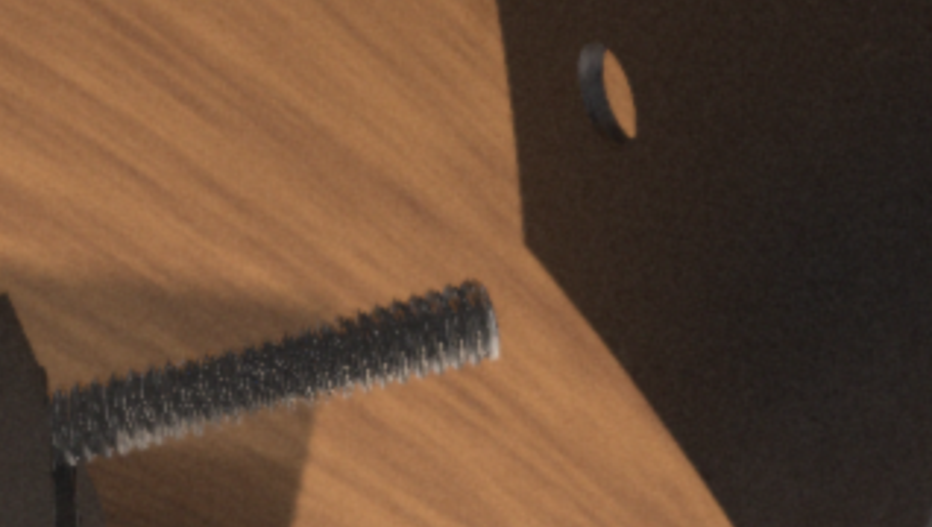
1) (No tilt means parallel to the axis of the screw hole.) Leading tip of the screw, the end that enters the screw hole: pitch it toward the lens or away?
Away

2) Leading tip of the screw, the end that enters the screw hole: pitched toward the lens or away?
Toward the lens

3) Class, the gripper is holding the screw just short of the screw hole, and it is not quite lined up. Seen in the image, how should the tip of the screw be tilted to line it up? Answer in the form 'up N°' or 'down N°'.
up 2°

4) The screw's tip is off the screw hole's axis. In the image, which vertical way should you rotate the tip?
Up

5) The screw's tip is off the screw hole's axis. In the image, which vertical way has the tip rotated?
Down

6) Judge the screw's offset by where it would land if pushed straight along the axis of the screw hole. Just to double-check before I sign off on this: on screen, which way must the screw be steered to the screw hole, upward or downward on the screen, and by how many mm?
Upward, 10.3 mm

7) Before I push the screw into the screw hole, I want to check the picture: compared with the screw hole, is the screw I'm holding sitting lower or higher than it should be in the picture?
lower
